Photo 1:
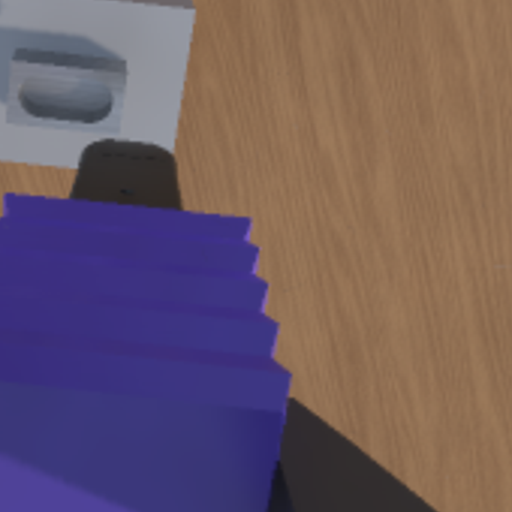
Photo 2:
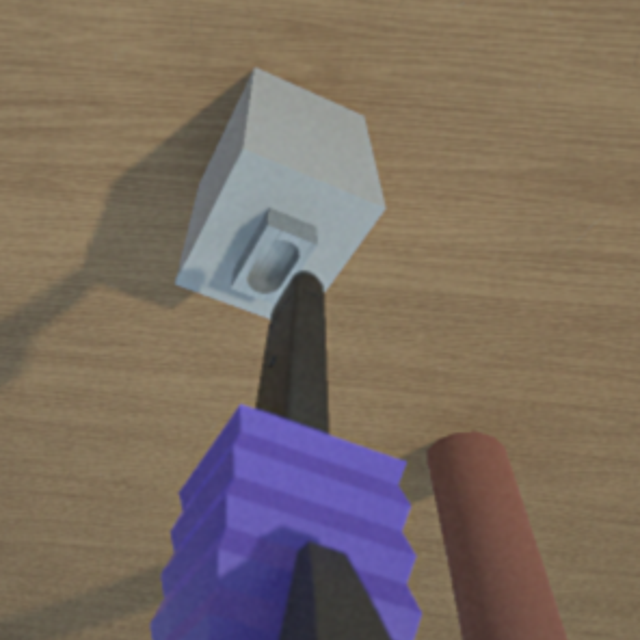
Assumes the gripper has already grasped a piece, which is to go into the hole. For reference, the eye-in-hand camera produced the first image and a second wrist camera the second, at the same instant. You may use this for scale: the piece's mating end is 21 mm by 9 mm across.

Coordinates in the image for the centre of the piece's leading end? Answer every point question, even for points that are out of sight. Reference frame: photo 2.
[297, 290]
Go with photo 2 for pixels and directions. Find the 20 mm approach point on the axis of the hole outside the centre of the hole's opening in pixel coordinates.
[271, 312]
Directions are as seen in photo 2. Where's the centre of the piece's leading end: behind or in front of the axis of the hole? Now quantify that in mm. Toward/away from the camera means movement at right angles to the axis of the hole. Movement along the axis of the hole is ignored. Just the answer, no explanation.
in front, 13.9 mm
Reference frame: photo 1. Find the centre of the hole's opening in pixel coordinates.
[65, 98]
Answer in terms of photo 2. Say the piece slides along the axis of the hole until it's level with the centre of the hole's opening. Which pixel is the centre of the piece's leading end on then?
[296, 233]
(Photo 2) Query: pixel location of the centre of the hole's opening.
[272, 267]
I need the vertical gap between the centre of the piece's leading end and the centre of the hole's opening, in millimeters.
25.3 mm
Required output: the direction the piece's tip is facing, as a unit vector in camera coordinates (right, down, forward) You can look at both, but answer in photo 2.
[0.13, -0.59, 0.79]
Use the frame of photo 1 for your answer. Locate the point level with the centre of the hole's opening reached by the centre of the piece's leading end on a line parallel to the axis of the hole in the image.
[127, 108]
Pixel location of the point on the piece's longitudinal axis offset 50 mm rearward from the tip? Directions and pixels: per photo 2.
[284, 465]
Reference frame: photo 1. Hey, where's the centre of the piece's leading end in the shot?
[129, 155]
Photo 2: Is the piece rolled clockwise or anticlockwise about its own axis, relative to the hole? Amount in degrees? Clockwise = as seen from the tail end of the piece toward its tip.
anticlockwise, 2°
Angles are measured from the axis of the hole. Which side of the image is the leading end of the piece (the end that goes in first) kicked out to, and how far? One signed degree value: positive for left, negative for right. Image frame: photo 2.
-3°
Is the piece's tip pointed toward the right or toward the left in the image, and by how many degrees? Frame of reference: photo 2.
Toward the right, 3°
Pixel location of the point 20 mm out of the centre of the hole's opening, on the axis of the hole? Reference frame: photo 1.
[60, 133]
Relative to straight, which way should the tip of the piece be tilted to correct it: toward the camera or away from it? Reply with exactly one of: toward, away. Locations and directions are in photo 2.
away
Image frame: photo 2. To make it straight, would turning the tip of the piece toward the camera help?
No
